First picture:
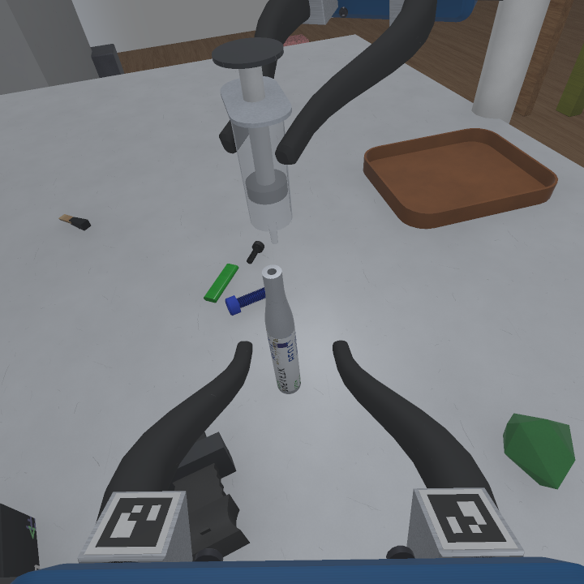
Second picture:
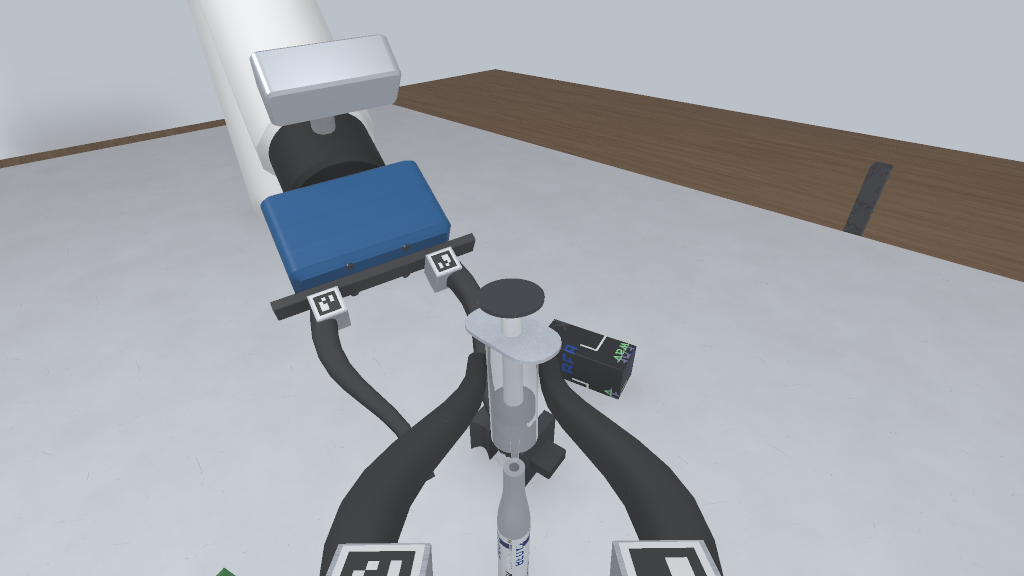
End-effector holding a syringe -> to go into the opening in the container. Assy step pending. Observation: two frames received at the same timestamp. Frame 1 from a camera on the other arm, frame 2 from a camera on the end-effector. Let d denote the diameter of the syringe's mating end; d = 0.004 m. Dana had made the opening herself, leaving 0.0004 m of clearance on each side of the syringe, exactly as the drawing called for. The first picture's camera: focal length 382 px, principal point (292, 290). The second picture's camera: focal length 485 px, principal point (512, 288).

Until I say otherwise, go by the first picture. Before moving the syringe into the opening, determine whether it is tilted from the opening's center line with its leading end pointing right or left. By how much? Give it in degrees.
Right, 0.4°
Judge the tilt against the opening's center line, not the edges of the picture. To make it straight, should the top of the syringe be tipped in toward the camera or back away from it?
It should be tipped 2.7 degrees back away from the camera.
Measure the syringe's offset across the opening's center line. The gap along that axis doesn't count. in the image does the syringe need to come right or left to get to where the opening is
left
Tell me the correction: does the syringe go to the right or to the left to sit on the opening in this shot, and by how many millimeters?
To the left, 3.6 millimeters
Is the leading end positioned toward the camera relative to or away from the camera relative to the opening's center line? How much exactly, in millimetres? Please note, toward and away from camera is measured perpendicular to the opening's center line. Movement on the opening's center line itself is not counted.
Away, 5.3 mm
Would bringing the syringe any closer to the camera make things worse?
No
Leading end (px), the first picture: (274, 242)
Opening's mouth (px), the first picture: (271, 271)
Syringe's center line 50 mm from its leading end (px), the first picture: (261, 147)
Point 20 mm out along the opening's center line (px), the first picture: (267, 241)
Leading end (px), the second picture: (515, 458)
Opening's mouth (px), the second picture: (514, 467)
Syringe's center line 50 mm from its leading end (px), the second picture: (512, 370)
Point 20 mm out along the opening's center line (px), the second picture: (514, 438)
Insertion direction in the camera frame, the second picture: [0.00, 0.83, 0.55]
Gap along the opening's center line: 14.5 mm
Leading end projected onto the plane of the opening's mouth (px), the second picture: (514, 479)
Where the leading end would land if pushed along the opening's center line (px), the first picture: (277, 263)
